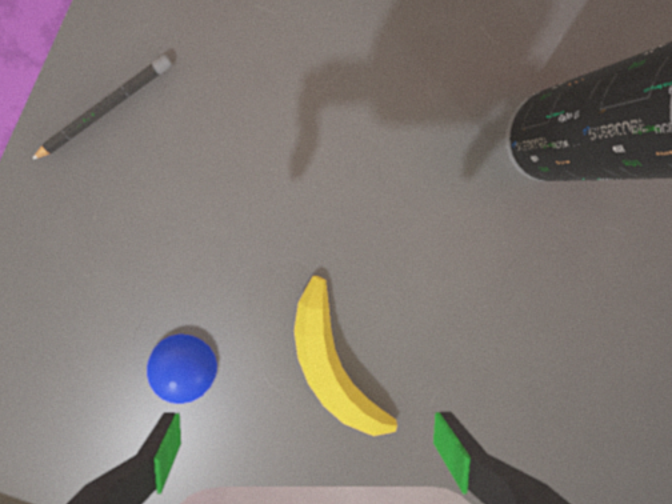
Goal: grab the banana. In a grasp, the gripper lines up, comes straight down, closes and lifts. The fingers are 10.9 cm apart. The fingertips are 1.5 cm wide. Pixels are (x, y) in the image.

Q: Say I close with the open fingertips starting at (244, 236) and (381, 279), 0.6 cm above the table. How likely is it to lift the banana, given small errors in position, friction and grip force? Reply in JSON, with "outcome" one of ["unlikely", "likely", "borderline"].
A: {"outcome": "unlikely"}
